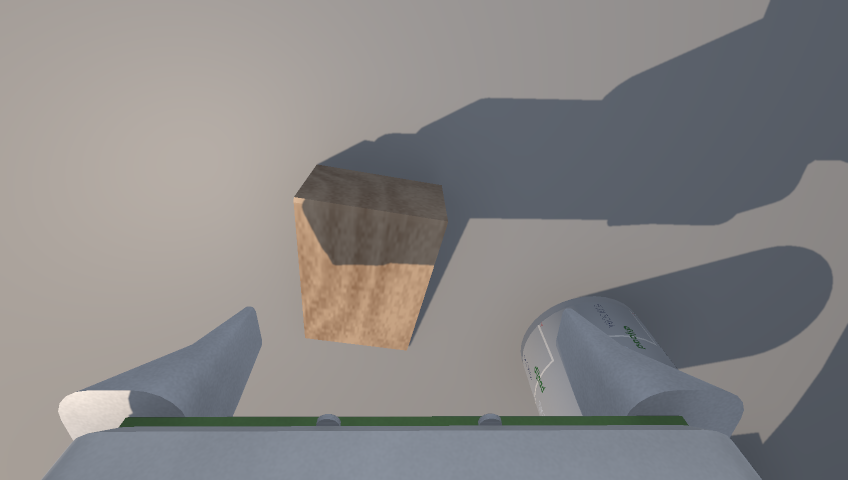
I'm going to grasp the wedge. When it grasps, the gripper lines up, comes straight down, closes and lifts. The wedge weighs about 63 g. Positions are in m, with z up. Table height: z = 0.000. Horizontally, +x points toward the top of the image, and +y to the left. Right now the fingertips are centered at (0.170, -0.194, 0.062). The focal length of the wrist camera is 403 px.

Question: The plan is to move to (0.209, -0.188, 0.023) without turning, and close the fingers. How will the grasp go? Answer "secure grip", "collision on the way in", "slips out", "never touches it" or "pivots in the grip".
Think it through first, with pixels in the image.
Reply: Open fingertips: (259, 173) and (528, 177)
Their height above the table: 0.023 m
Way in: clear.
The fingers overlap it by 0.014 m from their tips.
They meet a corner or a slope.
That's too steep for friction to hold.
Answer: slips out

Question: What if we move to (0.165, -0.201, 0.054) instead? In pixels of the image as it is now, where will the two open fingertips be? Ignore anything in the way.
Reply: (291, 320) and (570, 321)

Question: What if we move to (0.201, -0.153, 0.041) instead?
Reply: (141, 214) and (437, 218)

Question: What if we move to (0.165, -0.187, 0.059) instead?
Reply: (244, 329) and (534, 330)

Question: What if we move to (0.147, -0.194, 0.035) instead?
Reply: (292, 324) and (530, 326)
